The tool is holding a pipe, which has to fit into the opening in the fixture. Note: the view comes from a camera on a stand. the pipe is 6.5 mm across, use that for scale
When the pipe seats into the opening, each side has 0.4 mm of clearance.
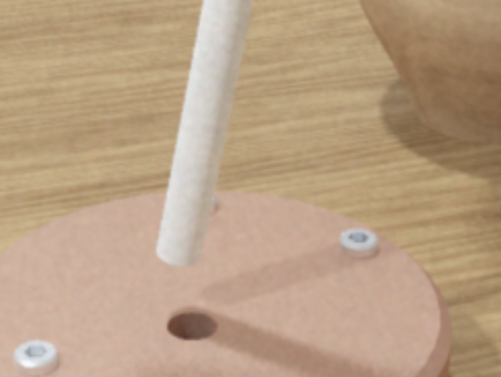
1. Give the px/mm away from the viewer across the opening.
3.9
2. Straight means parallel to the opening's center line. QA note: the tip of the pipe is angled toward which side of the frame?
Left
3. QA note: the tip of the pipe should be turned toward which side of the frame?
Right
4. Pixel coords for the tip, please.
[178, 254]
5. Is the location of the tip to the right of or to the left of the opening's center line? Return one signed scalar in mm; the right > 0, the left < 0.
-1.9
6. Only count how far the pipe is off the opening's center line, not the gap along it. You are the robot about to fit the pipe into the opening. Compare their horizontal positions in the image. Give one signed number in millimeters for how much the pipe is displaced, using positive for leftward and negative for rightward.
+1.9 mm
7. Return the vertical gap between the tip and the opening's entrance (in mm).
9.5 mm
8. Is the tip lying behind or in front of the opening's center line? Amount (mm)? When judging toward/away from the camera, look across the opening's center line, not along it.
Behind, 4.2 mm
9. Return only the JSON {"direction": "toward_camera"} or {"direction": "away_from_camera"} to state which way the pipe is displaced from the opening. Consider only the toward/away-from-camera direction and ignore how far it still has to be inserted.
{"direction": "away_from_camera"}
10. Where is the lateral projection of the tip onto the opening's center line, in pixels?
[192, 269]
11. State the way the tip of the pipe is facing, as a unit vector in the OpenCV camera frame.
[-0.17, 0.90, 0.40]
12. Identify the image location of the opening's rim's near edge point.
[192, 340]
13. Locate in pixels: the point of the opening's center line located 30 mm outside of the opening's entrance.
[192, 139]
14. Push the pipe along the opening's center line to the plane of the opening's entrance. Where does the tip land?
[178, 310]
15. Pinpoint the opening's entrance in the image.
[192, 326]
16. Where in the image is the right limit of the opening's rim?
[217, 326]
